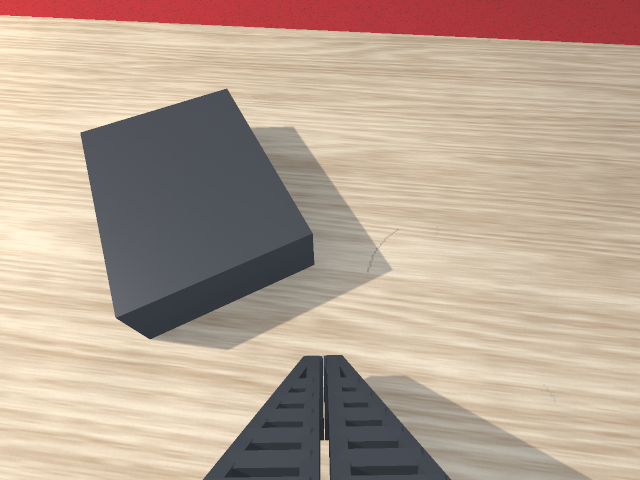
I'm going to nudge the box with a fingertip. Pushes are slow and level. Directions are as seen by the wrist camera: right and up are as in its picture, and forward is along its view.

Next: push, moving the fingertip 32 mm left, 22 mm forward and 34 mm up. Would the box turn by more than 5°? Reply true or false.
false
